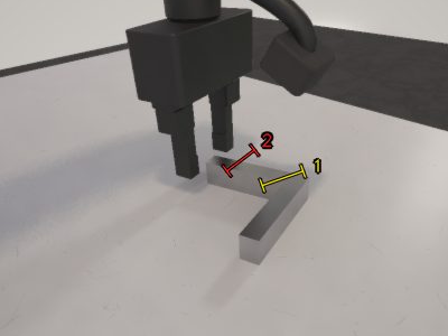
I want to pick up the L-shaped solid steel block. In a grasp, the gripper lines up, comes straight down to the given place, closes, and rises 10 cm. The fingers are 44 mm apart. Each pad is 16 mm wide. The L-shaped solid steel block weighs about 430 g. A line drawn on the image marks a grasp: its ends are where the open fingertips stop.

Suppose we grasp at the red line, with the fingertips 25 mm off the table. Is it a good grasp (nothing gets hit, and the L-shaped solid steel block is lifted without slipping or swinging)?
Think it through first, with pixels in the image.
Open fingertips: [226, 170] and [254, 150]
Way in: clear.
Between the pads: nothing. They close 4 mm short of it.
Answer: No
